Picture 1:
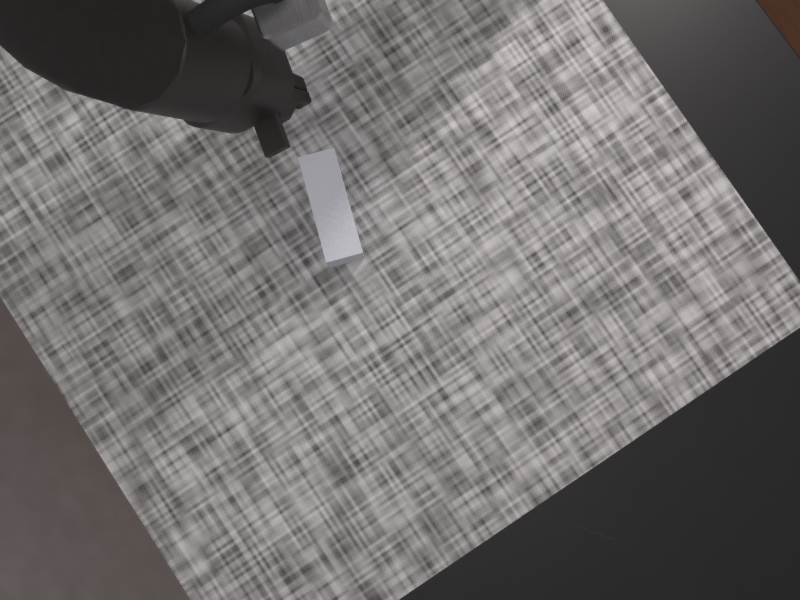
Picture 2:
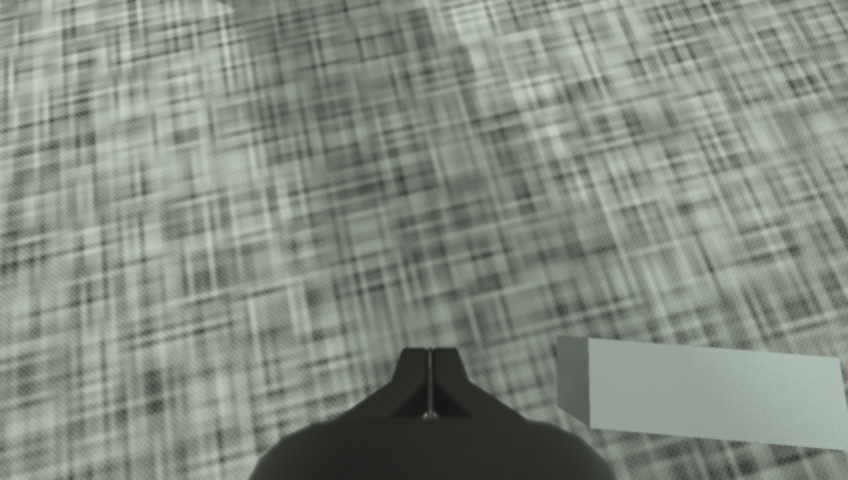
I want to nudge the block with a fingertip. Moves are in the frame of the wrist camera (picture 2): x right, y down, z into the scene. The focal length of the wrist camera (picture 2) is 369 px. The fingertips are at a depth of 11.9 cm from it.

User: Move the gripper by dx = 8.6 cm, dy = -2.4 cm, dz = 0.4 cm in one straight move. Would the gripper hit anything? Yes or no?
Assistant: Yes

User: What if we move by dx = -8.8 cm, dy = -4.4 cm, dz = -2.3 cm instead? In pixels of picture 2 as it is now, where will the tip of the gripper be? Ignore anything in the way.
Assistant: [94, 224]

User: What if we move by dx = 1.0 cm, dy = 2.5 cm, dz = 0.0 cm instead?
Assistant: [460, 441]
